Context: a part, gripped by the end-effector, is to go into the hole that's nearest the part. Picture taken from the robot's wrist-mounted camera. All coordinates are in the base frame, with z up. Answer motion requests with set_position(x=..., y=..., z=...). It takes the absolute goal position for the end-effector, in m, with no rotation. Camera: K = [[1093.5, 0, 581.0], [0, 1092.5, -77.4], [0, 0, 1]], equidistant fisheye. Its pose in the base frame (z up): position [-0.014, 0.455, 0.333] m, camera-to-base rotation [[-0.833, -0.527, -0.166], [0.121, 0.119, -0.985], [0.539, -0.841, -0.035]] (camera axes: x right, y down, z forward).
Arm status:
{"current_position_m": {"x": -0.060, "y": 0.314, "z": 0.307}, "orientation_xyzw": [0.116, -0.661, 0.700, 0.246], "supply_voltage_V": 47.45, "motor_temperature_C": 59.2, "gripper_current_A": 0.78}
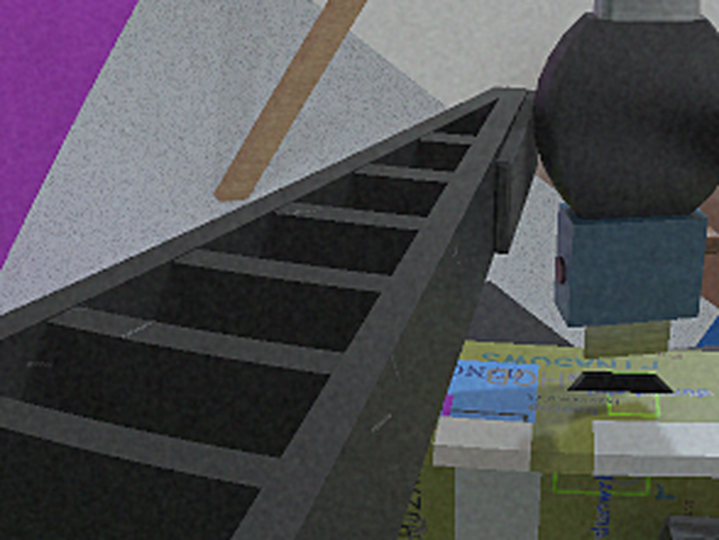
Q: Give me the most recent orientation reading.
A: [0.116, -0.661, 0.700, 0.246]

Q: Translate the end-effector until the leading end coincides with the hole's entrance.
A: set_position(x=-0.063, y=0.314, z=0.302)

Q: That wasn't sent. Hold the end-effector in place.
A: set_position(x=-0.060, y=0.314, z=0.307)
